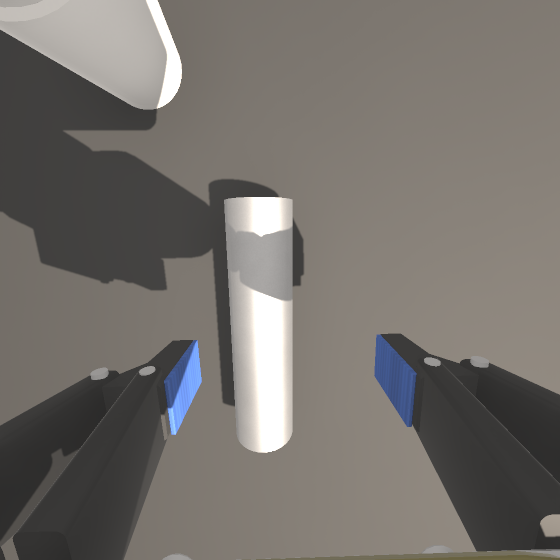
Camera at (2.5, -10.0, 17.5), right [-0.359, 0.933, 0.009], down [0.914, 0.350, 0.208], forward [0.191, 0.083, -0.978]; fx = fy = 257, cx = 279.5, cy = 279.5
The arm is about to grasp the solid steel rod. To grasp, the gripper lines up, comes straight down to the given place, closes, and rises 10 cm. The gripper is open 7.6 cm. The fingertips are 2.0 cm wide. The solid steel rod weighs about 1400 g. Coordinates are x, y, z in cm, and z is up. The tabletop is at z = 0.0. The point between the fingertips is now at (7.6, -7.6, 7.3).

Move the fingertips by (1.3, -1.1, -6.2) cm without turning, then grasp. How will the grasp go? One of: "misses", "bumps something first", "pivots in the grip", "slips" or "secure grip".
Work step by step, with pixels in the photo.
Open fingertips: (205, 324) and (317, 320)
Their height above the table: 1.1 cm
Way in: clear.
The fingers overlap it by 2.8 cm from their tips.
Width at the pads: 3.9 cm
Once gripped, the pads press on it head-on.
Weight: about 1400 g
Center of mass: (261, 325), 0.1 cm horizontally from the middle of where it's gripped
The pads can hold that.
Answer: secure grip

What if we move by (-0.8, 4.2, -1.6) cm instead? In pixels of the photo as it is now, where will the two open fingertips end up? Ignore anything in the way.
(294, 356) and (445, 352)

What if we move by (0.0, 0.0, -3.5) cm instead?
(218, 329) and (352, 325)

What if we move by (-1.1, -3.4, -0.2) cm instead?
(130, 310) and (310, 305)

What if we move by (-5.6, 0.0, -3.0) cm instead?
(250, 235) and (401, 230)

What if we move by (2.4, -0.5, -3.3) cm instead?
(195, 363) and (327, 359)

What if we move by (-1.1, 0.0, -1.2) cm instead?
(214, 327) and (375, 322)

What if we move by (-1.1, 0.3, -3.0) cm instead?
(226, 316) and (367, 311)
